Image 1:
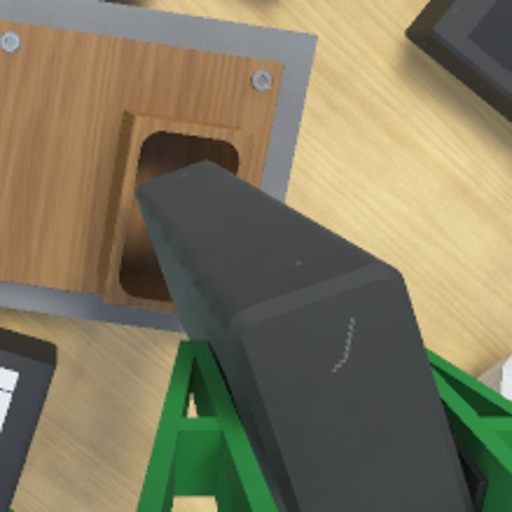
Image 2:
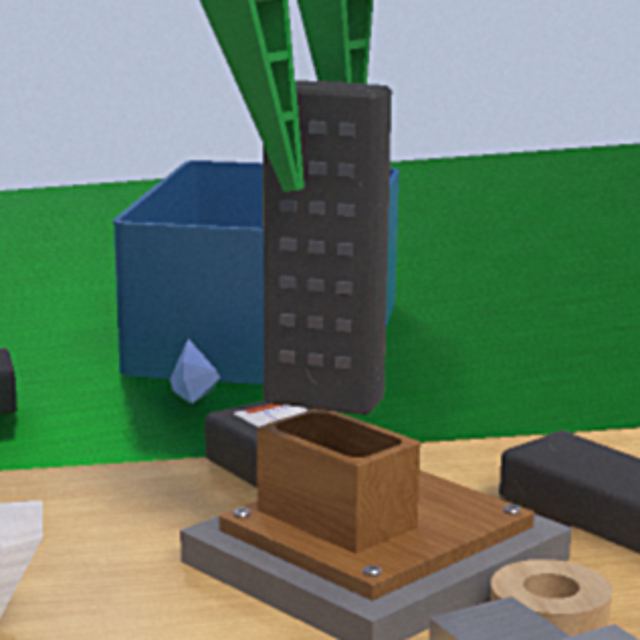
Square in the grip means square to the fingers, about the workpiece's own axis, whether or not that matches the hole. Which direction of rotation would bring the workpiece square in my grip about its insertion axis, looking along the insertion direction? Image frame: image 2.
Clockwise
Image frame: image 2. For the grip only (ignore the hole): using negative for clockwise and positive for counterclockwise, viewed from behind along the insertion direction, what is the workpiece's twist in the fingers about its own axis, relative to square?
20°
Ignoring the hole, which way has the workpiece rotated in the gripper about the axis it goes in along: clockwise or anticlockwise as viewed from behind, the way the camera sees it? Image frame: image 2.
anticlockwise
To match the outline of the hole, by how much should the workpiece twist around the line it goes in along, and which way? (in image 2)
Clockwise, 29°.
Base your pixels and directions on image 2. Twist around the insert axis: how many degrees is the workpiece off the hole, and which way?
29°, counterclockwise
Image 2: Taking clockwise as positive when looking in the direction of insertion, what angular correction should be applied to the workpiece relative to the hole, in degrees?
29°
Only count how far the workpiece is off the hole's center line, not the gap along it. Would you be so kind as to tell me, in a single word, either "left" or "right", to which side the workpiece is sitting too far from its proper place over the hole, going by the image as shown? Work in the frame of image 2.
left
